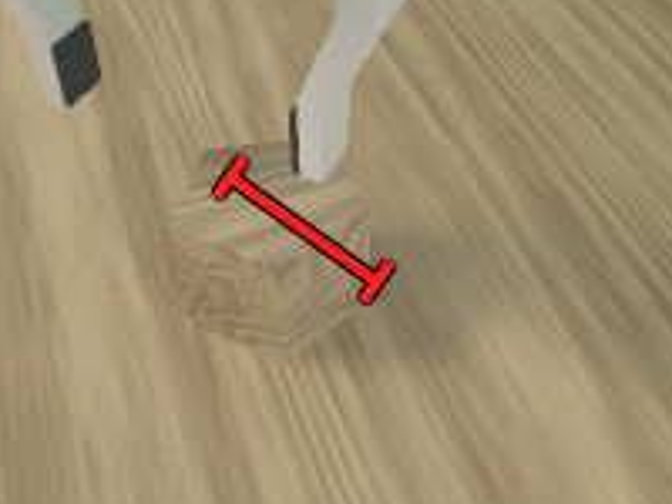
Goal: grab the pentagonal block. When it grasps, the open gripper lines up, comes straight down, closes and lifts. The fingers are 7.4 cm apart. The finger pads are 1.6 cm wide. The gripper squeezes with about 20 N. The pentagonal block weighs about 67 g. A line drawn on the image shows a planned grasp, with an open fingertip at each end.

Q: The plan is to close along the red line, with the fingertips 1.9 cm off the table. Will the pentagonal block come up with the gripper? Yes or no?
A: Yes
